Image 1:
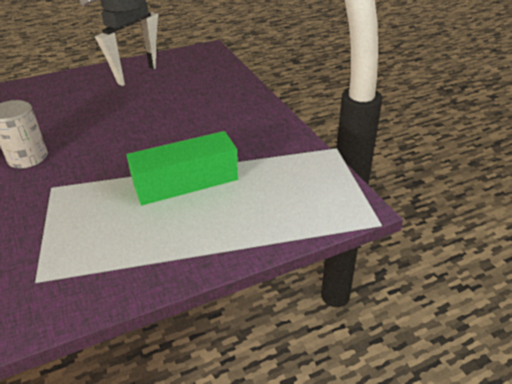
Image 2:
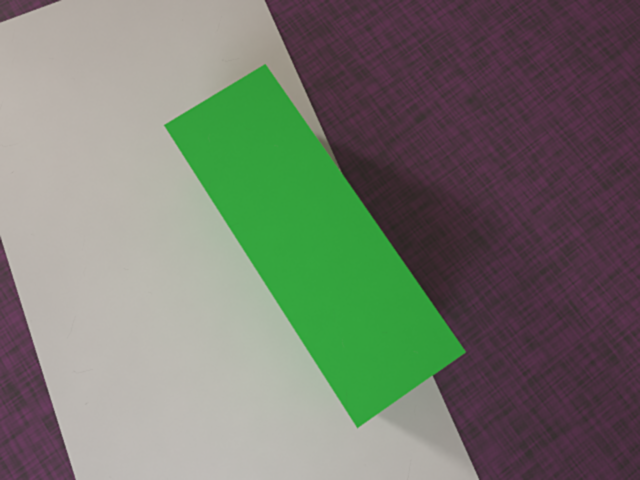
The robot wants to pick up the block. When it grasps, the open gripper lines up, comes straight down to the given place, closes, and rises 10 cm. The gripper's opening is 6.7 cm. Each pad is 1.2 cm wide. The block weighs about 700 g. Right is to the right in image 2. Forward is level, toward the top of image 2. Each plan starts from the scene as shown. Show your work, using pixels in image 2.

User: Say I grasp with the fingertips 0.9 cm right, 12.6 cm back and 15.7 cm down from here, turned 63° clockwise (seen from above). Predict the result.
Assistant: Open fingertips: [403, 265] and [413, 381]
Their height above the table: 2.3 cm
Way in: clear.
The fingers overlap it by 4.6 cm from their tips.
They meet a corner or a slope.
That's too steep for friction to hold.
Answer: It slips out as the fingers close.

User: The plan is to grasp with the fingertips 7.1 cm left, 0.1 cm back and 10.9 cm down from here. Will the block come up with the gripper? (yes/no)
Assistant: Open fingertips: [211, 57] and [327, 105]
Their height above the table: 7.1 cm
Way in: clear.
Between the pads: nothing. They close 0.3 cm short of it.
Answer: no
